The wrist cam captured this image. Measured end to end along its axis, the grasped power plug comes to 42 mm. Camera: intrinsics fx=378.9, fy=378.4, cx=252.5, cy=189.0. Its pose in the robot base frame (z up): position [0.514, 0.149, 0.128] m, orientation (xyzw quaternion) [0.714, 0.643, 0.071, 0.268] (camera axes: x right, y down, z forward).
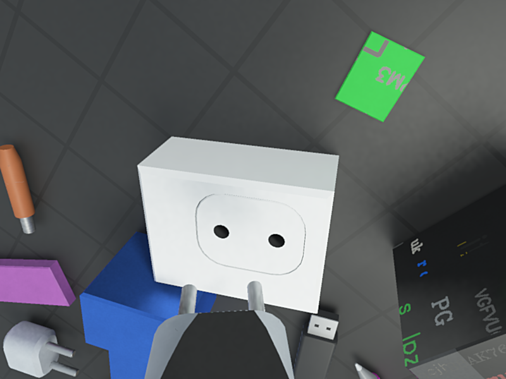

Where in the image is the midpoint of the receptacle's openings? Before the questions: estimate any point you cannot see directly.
(248, 236)
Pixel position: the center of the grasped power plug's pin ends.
(222, 287)
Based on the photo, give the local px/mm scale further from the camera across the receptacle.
2.3
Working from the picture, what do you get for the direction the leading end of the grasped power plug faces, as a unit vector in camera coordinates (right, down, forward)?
[-0.06, -0.43, 0.90]
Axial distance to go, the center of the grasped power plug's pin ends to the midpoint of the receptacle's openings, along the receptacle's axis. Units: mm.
21 mm
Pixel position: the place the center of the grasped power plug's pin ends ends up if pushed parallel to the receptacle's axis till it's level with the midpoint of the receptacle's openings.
(241, 244)
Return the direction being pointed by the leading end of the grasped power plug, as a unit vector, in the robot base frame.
[0.01, -0.31, -0.95]
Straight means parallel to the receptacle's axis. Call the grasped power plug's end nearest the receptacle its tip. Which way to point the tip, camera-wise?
Toward the camera.
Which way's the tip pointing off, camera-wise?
Away from the camera.
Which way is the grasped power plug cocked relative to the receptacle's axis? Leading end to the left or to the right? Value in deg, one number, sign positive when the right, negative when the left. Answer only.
-15
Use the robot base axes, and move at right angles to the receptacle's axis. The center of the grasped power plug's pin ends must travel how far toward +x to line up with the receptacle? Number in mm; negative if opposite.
-4
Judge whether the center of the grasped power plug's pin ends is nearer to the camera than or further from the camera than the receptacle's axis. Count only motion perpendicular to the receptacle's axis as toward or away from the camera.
further
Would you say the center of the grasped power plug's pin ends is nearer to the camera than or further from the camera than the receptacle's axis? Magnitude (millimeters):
5 mm further
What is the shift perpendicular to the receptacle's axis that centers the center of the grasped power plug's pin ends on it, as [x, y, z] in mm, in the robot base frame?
[-3.6, 3.2, 0.0]
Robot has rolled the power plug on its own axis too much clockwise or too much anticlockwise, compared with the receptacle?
anticlockwise
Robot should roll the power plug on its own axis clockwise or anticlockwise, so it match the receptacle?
clockwise
